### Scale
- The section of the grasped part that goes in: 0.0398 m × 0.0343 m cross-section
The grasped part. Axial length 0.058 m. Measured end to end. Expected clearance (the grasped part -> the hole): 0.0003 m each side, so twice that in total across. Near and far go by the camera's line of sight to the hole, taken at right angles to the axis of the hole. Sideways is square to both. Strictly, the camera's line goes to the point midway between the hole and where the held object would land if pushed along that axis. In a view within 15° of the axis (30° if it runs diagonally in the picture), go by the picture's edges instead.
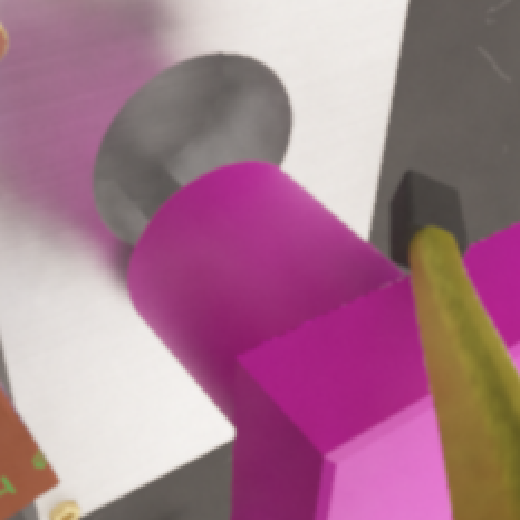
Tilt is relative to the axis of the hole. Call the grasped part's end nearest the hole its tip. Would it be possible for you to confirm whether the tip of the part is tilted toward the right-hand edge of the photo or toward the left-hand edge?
It is tilted toward the left-hand edge.
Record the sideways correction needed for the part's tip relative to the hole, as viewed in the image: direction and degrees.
Right, 2°
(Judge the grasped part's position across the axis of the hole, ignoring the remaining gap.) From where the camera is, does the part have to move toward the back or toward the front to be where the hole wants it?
front
